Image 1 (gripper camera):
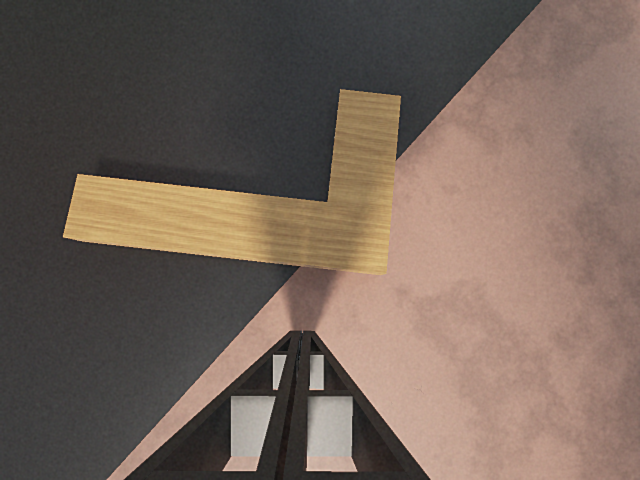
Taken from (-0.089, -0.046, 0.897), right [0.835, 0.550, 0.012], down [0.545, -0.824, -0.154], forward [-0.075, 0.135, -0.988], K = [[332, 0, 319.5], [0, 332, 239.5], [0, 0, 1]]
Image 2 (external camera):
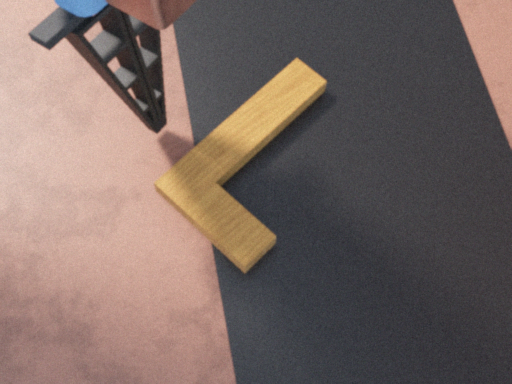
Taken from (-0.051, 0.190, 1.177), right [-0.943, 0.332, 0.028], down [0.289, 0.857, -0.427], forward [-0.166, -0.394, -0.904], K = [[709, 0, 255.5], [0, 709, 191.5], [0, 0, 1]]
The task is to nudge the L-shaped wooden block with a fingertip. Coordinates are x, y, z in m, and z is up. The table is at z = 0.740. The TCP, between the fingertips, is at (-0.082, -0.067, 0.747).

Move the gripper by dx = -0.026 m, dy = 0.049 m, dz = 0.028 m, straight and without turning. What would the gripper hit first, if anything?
Nothing

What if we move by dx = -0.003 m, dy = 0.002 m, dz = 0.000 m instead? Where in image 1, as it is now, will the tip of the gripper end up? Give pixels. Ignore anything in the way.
(298, 331)

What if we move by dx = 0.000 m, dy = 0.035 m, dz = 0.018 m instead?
(350, 269)

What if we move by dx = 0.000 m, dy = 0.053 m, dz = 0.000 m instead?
(367, 239)
